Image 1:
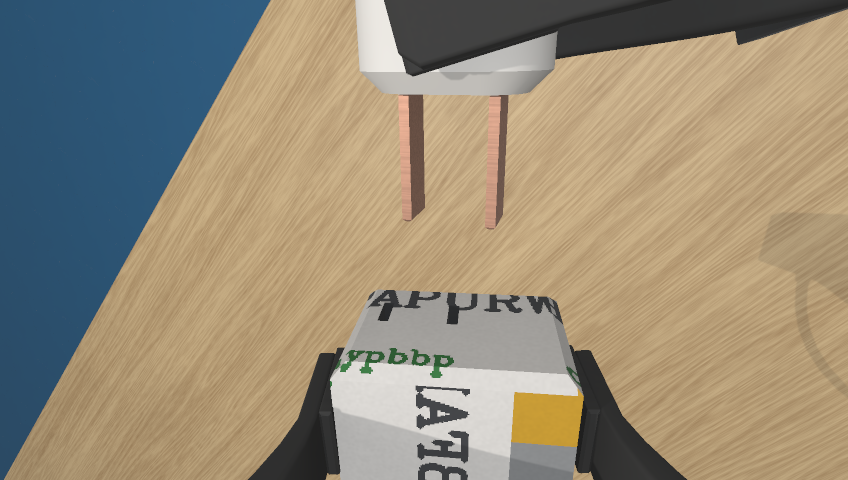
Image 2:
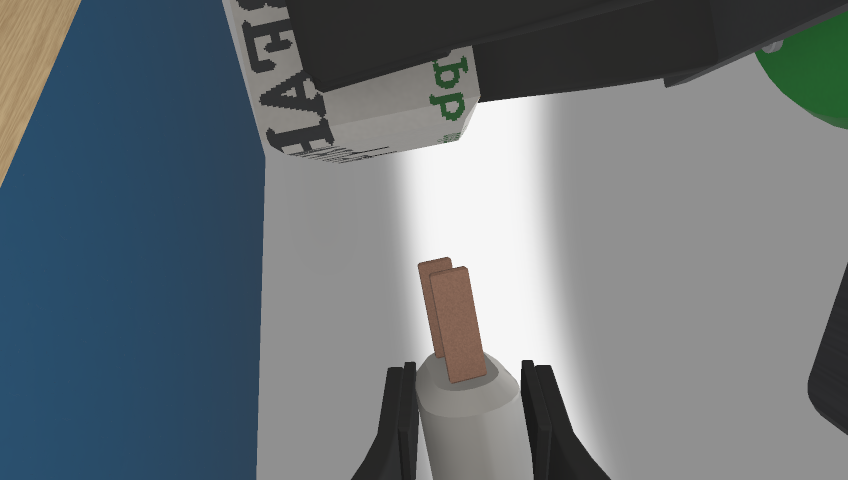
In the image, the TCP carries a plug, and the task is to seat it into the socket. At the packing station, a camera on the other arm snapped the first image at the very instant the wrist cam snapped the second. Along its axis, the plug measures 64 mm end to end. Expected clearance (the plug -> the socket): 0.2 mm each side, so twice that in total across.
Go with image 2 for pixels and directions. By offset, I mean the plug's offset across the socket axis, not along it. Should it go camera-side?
No.

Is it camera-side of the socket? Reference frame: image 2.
Yes.

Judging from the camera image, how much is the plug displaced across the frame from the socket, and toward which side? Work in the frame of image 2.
7.6 mm toward the right

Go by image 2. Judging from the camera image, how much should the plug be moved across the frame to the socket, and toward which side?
7.6 mm toward the left
